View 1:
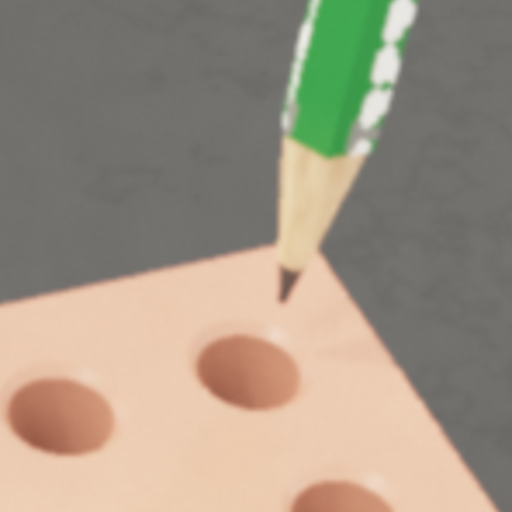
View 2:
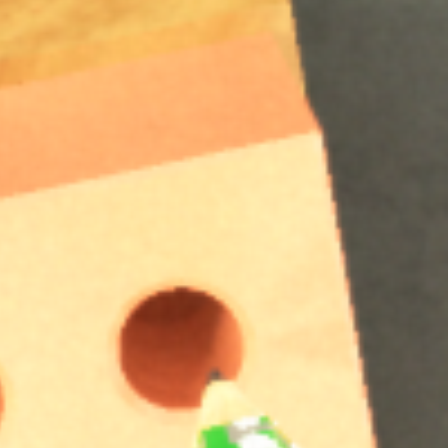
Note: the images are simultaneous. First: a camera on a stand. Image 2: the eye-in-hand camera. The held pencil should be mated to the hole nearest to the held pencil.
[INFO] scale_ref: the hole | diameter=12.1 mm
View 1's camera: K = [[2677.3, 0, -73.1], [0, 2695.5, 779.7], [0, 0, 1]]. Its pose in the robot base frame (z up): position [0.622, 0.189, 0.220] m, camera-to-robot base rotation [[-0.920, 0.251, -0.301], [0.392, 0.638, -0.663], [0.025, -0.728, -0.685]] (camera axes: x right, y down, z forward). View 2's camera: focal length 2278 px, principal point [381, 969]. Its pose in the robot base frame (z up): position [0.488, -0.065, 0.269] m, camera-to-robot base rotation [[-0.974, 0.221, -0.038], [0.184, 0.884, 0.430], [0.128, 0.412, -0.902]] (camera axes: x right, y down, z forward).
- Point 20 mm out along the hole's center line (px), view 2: [202, 434]
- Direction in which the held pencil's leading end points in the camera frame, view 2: [-0.16, -0.56, 0.81]
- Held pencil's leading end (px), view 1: [282, 301]
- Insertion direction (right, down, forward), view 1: [-0.10, 0.60, 0.80]
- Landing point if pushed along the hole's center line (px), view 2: [205, 342]
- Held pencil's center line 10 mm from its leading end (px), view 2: [226, 413]
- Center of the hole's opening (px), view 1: [250, 364]
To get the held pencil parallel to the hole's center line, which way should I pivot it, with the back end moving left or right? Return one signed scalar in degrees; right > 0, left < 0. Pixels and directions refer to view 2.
0
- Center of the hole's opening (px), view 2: [182, 354]
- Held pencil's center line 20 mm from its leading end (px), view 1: [320, 157]
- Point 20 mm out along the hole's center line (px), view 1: [287, 229]
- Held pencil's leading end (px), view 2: [214, 374]
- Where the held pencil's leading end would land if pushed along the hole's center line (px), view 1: [267, 356]
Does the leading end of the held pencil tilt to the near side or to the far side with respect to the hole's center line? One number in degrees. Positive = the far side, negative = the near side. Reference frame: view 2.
1
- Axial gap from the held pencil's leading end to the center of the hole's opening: 8.5 mm
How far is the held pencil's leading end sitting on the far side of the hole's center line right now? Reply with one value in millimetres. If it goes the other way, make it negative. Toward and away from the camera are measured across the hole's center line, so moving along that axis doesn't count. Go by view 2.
-0.5
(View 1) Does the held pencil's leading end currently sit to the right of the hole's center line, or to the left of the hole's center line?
Right
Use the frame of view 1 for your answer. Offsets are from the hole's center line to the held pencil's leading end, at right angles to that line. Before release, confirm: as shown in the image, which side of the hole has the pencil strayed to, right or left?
Right
